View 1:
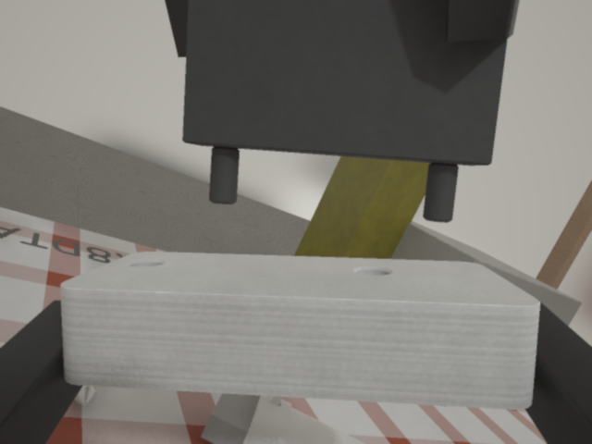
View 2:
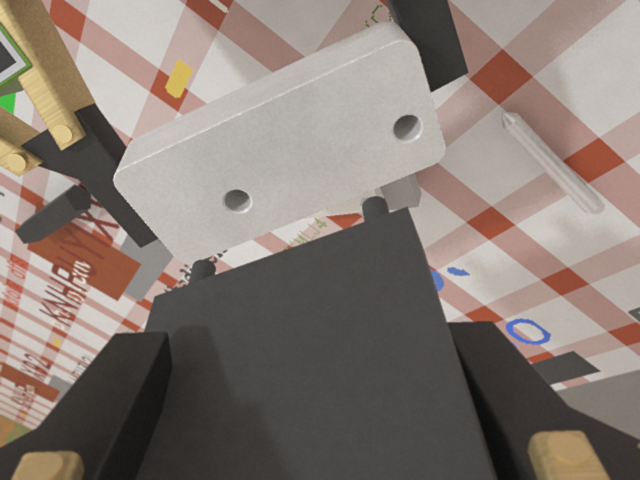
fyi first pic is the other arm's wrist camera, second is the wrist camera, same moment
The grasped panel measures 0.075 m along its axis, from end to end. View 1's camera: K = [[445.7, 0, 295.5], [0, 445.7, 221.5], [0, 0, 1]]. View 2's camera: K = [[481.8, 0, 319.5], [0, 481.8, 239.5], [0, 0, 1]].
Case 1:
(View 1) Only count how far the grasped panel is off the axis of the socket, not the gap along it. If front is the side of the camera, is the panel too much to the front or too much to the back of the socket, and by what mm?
Too much to the back, 7.1 mm.

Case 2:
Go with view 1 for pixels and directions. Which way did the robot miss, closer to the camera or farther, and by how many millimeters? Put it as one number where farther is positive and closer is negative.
+7.1 mm

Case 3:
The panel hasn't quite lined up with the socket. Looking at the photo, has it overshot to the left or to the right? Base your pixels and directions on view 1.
It has overshot to the right.

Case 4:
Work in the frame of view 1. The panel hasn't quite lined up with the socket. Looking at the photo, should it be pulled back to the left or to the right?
It should be pulled back to the left.

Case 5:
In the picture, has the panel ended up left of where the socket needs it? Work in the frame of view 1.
No

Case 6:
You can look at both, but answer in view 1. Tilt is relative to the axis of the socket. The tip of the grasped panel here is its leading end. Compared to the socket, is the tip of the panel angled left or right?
Left.
